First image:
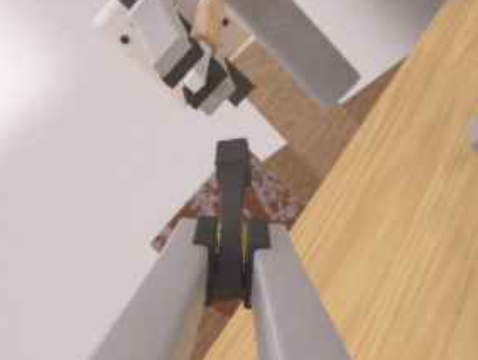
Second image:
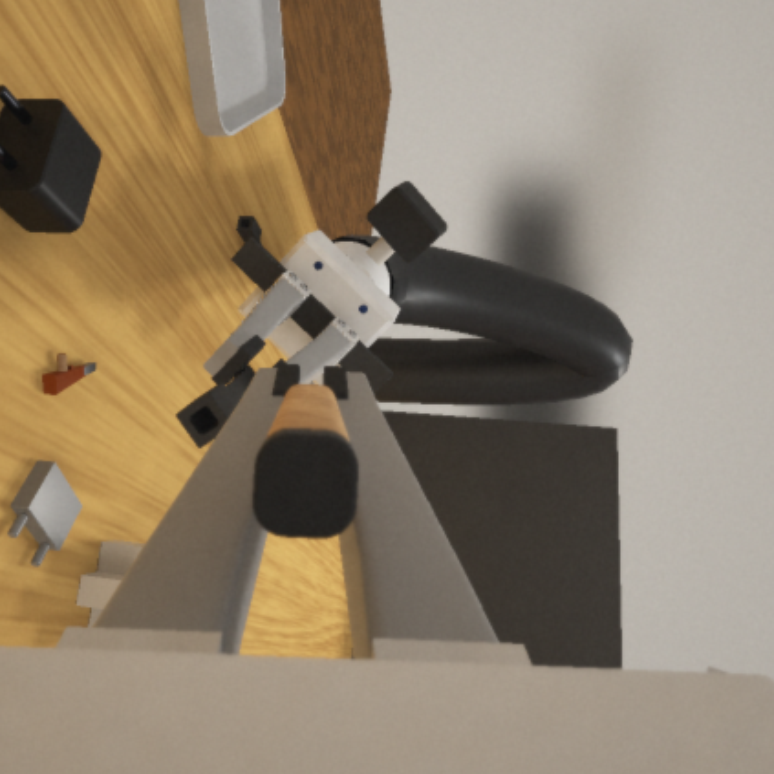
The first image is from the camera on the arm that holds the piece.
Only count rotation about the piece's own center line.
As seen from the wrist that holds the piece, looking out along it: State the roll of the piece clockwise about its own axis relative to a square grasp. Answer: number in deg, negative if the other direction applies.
-12.1

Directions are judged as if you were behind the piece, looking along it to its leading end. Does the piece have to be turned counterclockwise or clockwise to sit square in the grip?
Clockwise

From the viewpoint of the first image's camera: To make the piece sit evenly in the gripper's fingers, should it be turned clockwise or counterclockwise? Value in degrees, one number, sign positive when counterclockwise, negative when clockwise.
-12.1
